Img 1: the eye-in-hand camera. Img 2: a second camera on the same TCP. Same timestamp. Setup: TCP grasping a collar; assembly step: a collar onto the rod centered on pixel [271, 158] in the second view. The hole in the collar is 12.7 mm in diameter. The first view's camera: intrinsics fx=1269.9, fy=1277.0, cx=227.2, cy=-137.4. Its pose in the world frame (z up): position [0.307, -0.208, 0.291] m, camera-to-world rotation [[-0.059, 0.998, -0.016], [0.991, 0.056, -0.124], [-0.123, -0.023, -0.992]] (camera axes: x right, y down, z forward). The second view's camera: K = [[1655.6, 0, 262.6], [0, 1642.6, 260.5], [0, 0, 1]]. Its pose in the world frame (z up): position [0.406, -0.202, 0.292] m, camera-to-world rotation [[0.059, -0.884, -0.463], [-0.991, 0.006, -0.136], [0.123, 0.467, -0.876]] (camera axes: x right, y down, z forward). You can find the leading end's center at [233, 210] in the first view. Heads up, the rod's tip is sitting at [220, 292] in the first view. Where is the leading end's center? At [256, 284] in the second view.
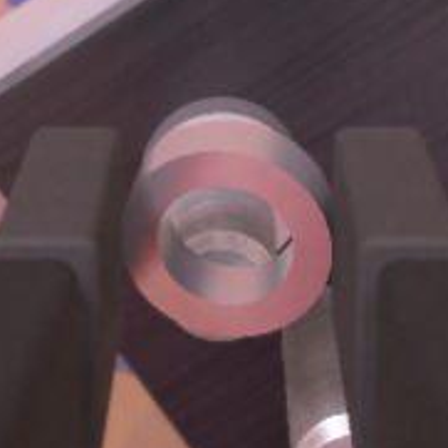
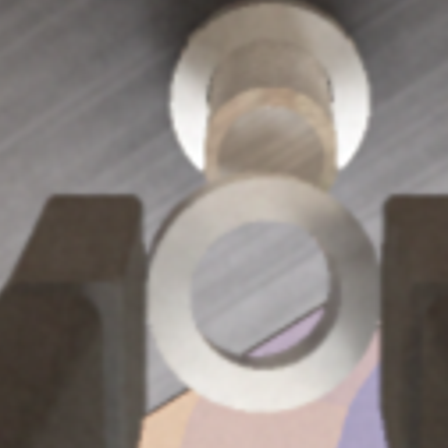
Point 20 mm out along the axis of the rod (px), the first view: [219, 409]
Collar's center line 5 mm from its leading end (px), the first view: [226, 240]
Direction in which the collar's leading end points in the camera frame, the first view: [0.14, -0.30, 0.94]
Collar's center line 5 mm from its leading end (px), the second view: [264, 294]
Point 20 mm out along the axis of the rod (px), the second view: [272, 222]
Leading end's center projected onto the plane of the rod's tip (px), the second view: [256, 272]
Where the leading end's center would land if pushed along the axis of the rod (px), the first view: [233, 195]

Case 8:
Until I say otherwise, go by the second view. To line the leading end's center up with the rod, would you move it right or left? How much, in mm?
1.3 mm right

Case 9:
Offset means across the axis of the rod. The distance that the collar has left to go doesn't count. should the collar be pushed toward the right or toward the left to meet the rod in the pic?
toward the right

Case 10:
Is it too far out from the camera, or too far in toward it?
Too far out from the camera, 10.3 mm.

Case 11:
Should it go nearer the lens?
Yes

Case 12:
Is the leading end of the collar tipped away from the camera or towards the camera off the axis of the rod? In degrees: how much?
9° away

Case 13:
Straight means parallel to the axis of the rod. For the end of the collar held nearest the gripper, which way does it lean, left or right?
right

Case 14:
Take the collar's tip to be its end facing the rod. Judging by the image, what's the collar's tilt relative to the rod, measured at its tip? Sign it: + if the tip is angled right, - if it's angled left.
-8°

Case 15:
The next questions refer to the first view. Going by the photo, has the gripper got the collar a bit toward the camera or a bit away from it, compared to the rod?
A bit toward the camera, 10.3 mm.

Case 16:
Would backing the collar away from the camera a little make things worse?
No
